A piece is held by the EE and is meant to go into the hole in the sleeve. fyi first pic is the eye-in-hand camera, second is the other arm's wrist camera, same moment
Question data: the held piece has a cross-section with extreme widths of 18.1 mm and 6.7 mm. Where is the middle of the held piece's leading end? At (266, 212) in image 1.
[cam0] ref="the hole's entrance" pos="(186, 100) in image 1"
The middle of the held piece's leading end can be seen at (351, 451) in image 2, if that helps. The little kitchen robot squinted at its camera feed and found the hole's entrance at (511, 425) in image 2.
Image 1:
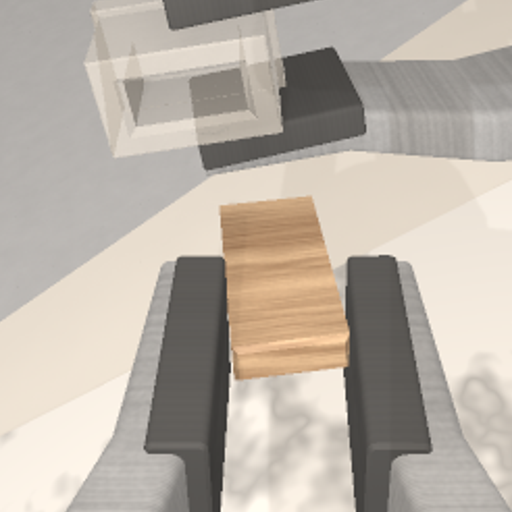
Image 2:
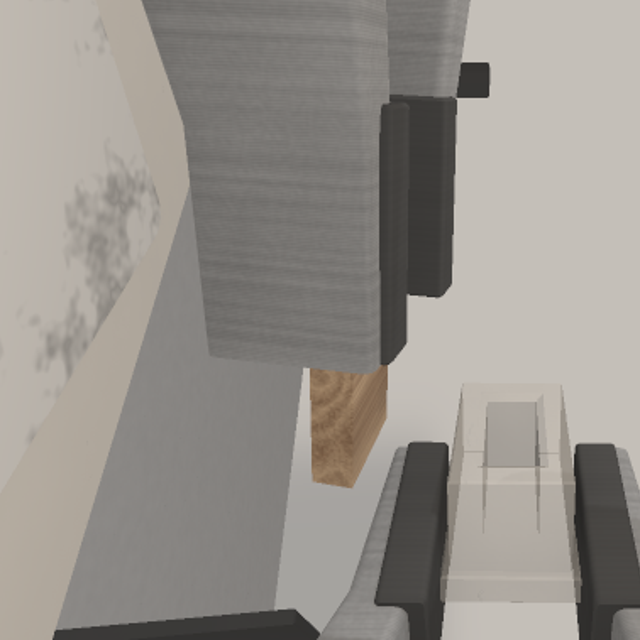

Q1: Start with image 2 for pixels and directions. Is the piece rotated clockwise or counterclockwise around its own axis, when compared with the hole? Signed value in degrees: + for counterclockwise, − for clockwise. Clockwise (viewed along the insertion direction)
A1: -6
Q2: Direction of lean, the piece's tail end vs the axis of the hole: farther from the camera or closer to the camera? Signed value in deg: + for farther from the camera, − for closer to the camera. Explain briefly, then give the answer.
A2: Tip at (351, 451)
10 mm back along its center line: (352, 404)
If it were straight, that would be at (348, 401)
The difference has a component of 3.0 px closer to the camera
At about 3.22 px/mm, that's 3.0 / 3.22 = 0.9 mm
Its tail end leans asin(0.9 / 10) = 5° that way, so its tip points farther from the camera
Final answer: -5
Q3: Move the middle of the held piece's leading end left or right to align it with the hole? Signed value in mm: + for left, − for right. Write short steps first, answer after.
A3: Tip at (351, 451), hole at (511, 425)
Gap along the axis ≈ 1.3 mm
Pushed straight in, it lands at (352, 458)
Its miss has a component of 160.1 px left
Scale that way ≈ 5.53 px/mm
Offset = 160.1 / 5.53 = 29.0 mm
Final answer: -29.0
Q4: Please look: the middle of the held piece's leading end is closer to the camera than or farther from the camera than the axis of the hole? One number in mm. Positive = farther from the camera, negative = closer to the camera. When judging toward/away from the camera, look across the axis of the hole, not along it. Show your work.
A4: Image 2: tip at (351, 451), hole at (511, 425)
Image 1: tip at (266, 212), hole at (186, 100)
Let g be the gap along the axis, d the offset away from image 2's camera, and s the offset to the right in image 2
s ≈ -28.9 mm
In image 2 it looks -4.6 mm out along the axis: 0.83 g + 0.55 d + 0.07 s = -4.6
In image 1 it looks 17.7 mm across the axis (right is positive): -0.91 d - 0.41 s = 17.7
Solving: g = 1.2 mm, d = -6.4 mm
Final answer: -6.4
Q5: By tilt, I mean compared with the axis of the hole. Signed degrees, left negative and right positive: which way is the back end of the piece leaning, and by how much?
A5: +4°
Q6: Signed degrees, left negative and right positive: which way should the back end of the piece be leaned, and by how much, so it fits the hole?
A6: -4°
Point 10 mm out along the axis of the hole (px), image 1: (183, 131)
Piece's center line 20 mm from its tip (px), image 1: (278, 279)
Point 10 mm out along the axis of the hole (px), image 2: (512, 379)
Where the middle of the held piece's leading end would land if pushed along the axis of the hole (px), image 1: (265, 208)
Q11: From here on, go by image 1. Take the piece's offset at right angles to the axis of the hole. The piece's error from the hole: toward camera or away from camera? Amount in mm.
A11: Away from camera, 25.4 mm.
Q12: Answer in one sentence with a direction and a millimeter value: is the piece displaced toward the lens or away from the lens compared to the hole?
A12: It is displaced 25.4 mm away from the lens.
